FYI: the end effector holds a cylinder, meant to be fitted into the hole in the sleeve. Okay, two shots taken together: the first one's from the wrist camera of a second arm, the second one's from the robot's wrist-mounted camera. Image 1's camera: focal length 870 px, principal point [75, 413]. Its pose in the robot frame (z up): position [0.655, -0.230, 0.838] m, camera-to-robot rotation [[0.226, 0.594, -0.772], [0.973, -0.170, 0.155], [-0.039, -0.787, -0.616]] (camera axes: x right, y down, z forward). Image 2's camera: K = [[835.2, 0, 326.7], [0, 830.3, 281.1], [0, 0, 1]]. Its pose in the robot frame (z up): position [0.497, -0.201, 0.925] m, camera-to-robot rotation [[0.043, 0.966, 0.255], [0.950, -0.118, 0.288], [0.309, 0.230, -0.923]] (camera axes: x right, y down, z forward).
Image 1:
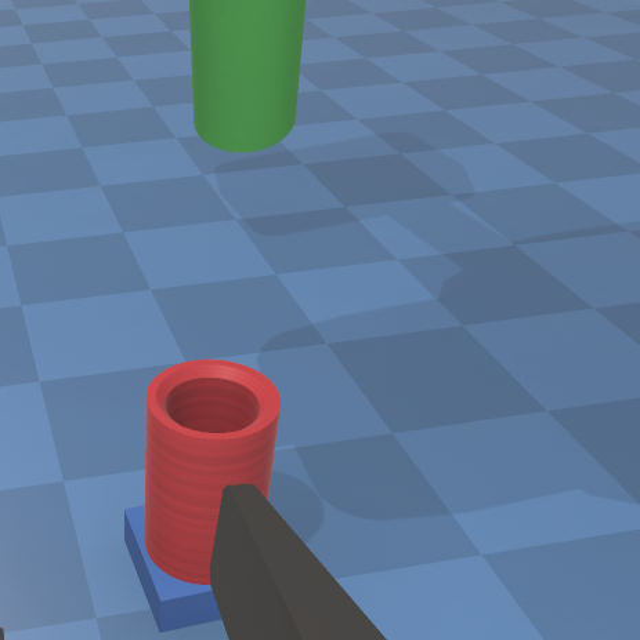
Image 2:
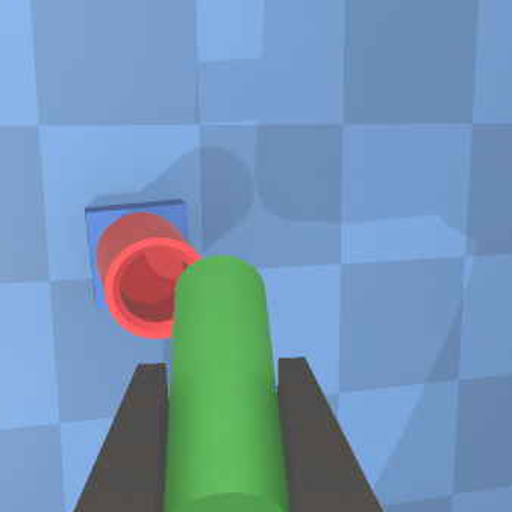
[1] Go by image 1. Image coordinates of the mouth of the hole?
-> [212, 397]
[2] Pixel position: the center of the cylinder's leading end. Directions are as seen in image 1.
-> [244, 117]
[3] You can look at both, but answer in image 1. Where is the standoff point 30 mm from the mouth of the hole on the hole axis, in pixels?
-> [224, 237]
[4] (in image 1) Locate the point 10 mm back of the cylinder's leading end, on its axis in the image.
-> [245, 59]
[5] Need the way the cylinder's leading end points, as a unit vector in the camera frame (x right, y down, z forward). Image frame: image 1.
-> [0.15, 0.51, 0.85]
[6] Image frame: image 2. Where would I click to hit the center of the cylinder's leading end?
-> [220, 293]
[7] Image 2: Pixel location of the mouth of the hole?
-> [158, 288]
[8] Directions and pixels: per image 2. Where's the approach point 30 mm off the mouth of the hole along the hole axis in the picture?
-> [178, 327]
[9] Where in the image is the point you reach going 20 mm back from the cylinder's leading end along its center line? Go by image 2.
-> [222, 368]
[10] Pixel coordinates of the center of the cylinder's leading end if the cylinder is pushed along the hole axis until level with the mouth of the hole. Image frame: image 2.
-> [181, 243]
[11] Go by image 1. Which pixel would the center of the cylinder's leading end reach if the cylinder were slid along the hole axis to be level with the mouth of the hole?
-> [224, 361]
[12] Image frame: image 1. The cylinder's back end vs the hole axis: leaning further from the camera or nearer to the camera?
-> nearer
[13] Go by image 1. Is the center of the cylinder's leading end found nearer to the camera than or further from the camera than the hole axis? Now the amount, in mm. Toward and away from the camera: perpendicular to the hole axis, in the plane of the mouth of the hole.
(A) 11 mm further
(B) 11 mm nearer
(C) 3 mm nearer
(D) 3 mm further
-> A
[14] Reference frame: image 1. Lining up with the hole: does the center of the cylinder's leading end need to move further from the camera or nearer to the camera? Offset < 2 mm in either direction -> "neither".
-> nearer
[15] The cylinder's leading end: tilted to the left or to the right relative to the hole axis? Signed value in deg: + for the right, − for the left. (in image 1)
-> 3
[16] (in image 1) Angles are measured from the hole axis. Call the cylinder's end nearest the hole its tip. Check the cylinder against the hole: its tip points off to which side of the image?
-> Right
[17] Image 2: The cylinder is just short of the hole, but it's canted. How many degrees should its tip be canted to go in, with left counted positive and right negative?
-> +10°
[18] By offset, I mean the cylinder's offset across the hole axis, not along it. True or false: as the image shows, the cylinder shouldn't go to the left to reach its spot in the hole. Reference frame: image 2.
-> False
